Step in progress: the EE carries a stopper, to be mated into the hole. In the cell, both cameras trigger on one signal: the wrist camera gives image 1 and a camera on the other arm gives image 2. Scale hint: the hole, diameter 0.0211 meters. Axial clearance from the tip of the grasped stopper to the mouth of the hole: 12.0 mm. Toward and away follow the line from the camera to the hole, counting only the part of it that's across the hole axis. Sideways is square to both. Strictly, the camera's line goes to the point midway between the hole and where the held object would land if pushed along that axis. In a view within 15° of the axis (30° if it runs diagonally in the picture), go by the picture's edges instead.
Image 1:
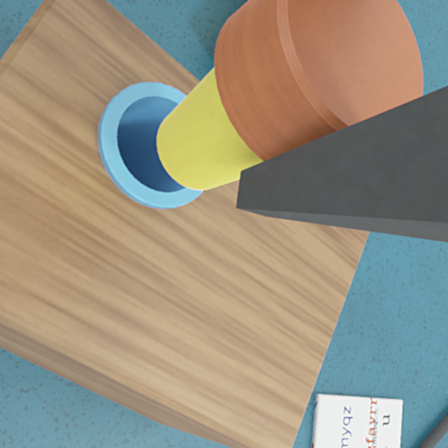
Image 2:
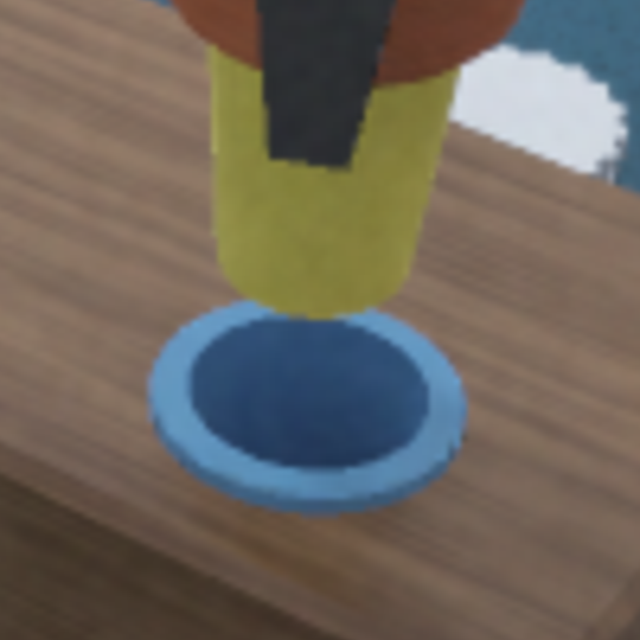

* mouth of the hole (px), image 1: (162, 144)
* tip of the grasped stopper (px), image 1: (194, 150)
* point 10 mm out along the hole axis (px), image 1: (185, 132)
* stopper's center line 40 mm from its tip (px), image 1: (334, 62)
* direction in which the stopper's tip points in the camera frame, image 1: [-0.59, 0.17, 0.79]
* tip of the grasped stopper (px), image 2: (313, 252)
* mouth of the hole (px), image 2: (308, 390)
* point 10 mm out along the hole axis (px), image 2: (319, 300)
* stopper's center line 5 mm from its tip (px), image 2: (318, 208)
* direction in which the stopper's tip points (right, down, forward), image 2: [0.01, 0.68, 0.73]
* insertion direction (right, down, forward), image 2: [-0.01, 0.74, 0.67]
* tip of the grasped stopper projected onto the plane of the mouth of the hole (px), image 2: (300, 361)
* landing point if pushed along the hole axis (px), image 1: (166, 162)

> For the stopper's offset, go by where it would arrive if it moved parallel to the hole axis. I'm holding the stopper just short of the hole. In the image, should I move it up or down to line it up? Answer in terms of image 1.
up

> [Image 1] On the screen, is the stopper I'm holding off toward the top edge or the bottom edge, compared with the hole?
bottom

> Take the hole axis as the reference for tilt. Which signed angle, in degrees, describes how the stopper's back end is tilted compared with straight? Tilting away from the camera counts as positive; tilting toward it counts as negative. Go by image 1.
+3°

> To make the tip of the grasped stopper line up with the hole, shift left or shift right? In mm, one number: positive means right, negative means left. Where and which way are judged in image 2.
+1.0

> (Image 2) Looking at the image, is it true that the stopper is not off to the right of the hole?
Yes
